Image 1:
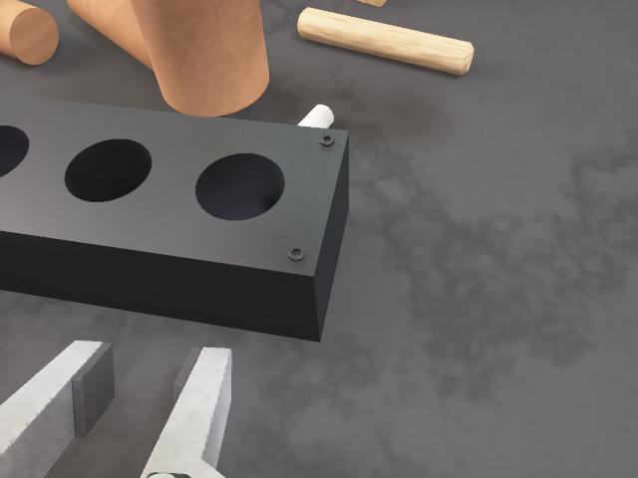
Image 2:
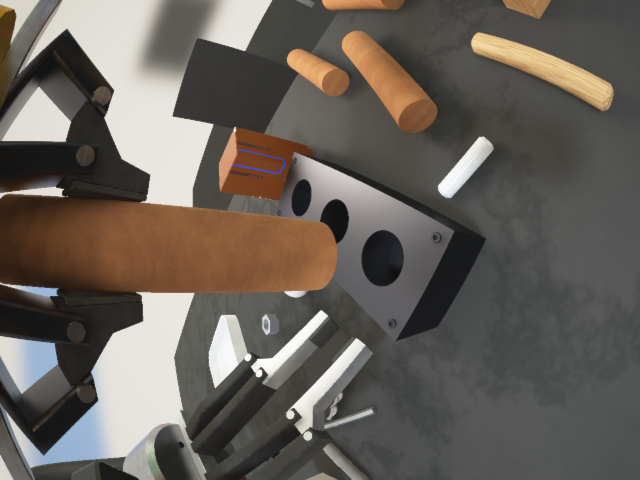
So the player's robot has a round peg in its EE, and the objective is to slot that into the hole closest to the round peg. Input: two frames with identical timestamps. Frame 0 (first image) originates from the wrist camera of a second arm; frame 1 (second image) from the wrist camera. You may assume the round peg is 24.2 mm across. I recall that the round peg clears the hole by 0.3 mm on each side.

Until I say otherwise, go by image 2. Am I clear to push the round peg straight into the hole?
Yes. It's lined up and straight, so push it straight in.
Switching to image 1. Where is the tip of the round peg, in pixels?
[215, 80]
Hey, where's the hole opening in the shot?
[240, 185]
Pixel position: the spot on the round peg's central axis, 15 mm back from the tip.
[200, 19]
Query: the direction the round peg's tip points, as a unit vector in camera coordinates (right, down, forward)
[0.04, 0.59, 0.81]
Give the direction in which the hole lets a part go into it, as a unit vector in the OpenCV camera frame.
[0.04, 0.59, 0.81]
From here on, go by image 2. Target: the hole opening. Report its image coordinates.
[381, 258]
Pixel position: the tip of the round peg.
[315, 255]
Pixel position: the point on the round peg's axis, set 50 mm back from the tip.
[166, 248]
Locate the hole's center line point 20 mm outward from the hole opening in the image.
[347, 257]
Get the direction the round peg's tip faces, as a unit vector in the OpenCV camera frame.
[0.82, 0.05, 0.57]
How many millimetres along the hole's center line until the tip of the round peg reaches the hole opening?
35 mm
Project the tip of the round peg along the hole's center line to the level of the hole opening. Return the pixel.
[381, 258]
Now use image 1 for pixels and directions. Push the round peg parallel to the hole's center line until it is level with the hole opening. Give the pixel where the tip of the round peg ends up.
[240, 185]
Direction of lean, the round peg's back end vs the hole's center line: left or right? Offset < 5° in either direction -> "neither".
neither
